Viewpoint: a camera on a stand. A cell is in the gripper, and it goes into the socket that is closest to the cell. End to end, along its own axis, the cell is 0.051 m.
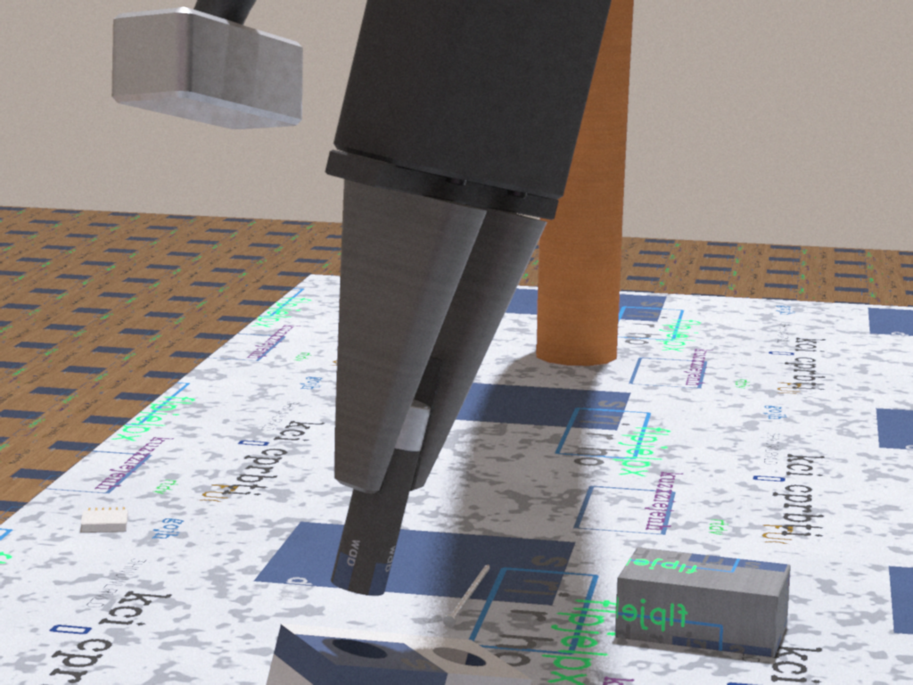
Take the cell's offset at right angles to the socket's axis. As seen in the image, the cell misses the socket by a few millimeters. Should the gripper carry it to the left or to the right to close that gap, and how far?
To the right, 4 mm
